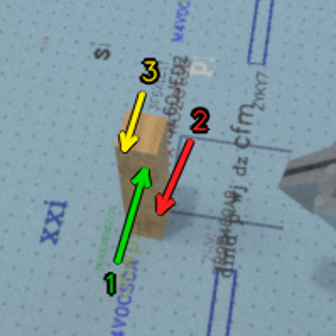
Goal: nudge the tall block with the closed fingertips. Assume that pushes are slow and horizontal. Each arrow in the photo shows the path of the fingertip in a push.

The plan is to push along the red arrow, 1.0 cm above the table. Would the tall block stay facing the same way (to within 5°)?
No.
